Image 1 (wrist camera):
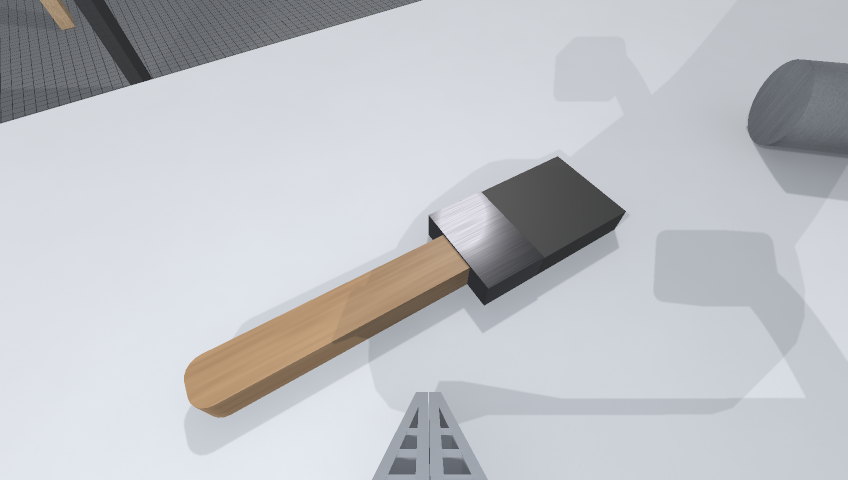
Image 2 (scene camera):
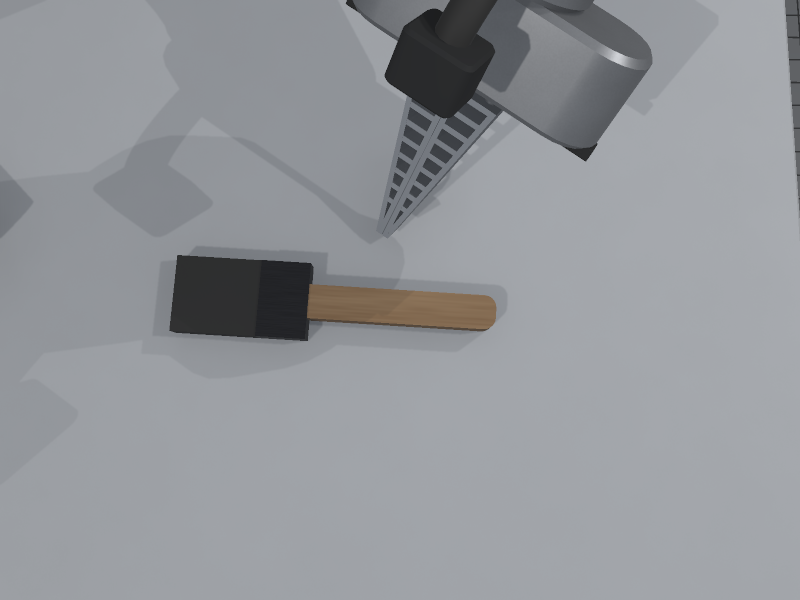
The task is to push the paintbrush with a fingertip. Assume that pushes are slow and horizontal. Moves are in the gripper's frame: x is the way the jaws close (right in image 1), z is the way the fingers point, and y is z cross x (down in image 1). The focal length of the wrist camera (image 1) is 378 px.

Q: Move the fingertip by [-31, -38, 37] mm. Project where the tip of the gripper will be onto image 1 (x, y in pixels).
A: [347, 266]

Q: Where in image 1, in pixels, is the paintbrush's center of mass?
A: [456, 258]

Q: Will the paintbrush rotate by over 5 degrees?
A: Yes

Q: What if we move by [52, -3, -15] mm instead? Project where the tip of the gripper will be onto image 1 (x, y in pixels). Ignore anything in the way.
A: [626, 434]

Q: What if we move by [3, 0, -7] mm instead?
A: [439, 427]

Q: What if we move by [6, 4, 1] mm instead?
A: [447, 421]

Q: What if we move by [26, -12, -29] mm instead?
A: [543, 434]
